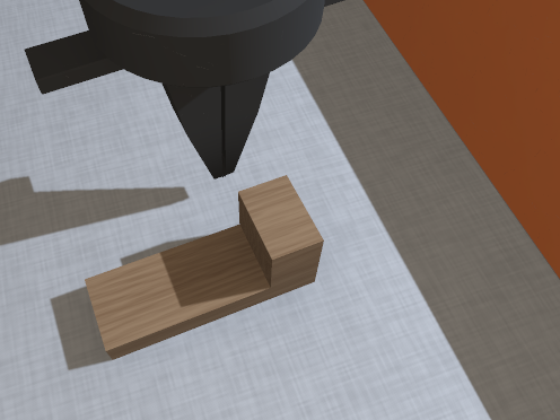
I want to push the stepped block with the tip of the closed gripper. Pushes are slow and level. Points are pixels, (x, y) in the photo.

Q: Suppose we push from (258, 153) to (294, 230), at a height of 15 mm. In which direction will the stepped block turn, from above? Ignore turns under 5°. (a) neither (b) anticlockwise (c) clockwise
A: c
